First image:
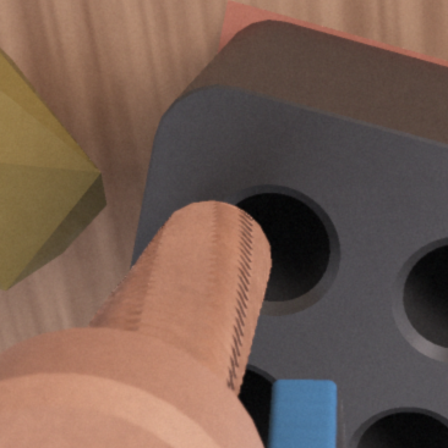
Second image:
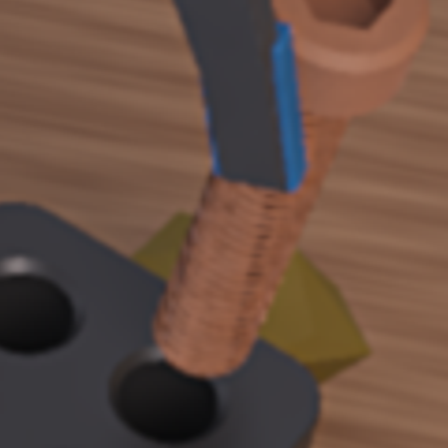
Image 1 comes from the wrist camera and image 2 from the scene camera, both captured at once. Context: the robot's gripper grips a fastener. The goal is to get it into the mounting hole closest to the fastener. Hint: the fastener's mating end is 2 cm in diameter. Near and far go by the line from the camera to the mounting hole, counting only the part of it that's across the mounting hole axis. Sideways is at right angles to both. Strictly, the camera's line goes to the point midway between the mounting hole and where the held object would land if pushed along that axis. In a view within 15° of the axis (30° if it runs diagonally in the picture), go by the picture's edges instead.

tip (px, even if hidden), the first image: (213, 257)
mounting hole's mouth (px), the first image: (271, 251)
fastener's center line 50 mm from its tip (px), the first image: (172, 342)
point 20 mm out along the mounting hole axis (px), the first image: (257, 291)
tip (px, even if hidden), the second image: (201, 335)
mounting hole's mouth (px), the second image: (169, 394)
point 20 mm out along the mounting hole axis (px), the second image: (182, 334)
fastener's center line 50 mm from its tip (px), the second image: (259, 194)
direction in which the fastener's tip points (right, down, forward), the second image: [-0.27, 0.47, 0.84]
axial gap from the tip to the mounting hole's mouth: 1.06 cm
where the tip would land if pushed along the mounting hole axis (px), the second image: (194, 366)
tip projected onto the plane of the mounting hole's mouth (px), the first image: (222, 237)
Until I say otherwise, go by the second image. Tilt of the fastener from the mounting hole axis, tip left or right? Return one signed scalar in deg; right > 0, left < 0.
-6
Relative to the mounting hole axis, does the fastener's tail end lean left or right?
right
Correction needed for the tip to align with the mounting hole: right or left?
left
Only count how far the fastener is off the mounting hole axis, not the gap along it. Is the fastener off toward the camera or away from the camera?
away from the camera
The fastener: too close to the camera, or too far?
Too far
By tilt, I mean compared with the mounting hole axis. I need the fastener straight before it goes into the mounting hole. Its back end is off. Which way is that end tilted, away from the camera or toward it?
Toward the camera.
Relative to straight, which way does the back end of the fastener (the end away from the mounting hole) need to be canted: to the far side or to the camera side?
Far side
